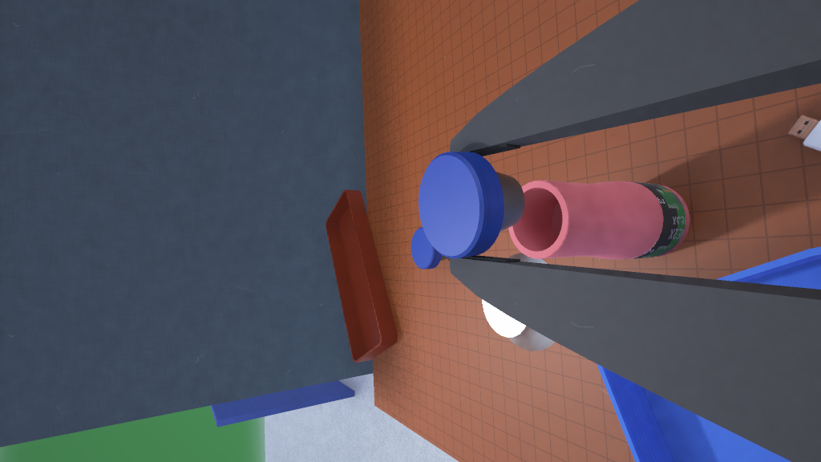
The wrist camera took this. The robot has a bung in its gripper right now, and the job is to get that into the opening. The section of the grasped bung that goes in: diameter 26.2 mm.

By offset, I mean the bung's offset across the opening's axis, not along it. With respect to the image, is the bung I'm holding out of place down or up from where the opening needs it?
up

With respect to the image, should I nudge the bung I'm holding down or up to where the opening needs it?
down

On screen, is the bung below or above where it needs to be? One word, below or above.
above

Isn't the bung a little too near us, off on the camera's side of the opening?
Yes

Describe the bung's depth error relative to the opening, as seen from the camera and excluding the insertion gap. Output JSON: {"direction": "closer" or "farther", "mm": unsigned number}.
{"direction": "closer", "mm": 7}

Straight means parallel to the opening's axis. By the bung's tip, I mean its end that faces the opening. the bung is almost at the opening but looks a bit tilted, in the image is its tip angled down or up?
its tip is angled up.
